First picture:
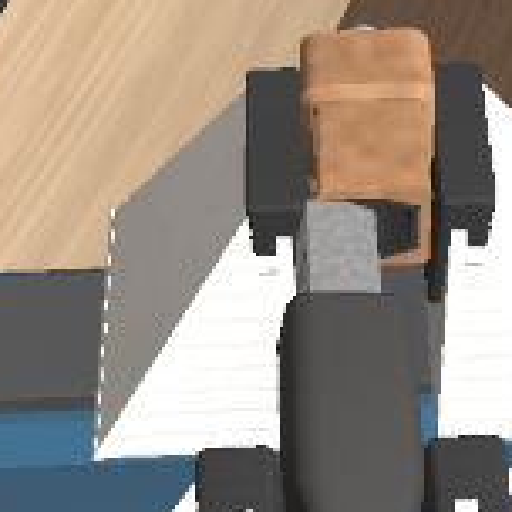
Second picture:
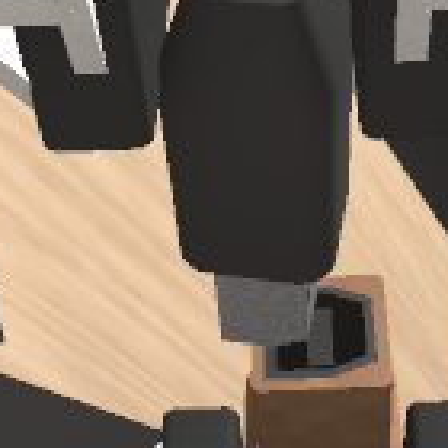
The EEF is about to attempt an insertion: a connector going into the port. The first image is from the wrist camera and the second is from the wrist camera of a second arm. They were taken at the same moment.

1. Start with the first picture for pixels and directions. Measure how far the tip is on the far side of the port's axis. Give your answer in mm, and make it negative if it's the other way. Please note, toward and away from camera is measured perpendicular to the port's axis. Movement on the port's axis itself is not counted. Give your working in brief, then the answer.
The first picture: tip at (335, 222), port at (374, 229)
The second picture: tip at (271, 310), port at (319, 330)
Let g be the gap along the axis, d the offset away from the first picture's camera, and s the offset to the right in the first picture
s ≈ -4.1 mm
In the first picture it looks -1.0 mm out along the axis: 0.78 g + 0.63 d + 0.01 s = -1.0
In the second picture it looks 1.9 mm out along the axis: 0.64 g - 0.77 d + 0.02 s = 1.9
Solving: g = 0.5 mm, d = -2.2 mm
Answer: -2.2

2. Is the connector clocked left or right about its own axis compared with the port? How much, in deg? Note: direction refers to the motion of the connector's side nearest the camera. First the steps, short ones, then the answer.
Across its tip, its midline runs from (300, 220) to (369, 223)
Matched to the port, that would run from (300, 224) to (370, 220)
So it's rolled about 11° right
Answer: right, 11°

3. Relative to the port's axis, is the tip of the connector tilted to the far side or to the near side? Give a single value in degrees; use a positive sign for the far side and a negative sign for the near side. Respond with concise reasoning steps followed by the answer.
If it were straight, the connector would be seen about 51° from end-on
It's seen about 56° from end-on
Its tail end leans 56 - 51 = 5° to the far side, so its tip points to the near side
Answer: -5

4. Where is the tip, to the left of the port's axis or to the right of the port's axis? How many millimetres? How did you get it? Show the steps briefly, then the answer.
Tip at (335, 222), port at (374, 229)
Gap along the axis ≈ 0.5 mm
Pushed straight in, it lands at (335, 218)
Its miss has a component of 38.8 px left
Scale that way ≈ 9.44 px/mm
Offset = 38.8 / 9.44 = 4.1 mm
Answer: left, 4.1 mm
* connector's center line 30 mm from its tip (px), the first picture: (352, 494)
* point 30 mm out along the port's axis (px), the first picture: (391, 486)
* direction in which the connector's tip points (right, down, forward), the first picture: [-0.08, -0.84, 0.54]
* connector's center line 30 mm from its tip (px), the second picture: (257, 46)
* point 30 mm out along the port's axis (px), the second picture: (310, 44)
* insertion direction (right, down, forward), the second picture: [0.03, 0.71, 0.71]
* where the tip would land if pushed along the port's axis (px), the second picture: (271, 313)

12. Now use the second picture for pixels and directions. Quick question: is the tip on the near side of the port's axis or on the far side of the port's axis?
far side

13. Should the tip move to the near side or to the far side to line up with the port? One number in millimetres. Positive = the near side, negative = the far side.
2.2
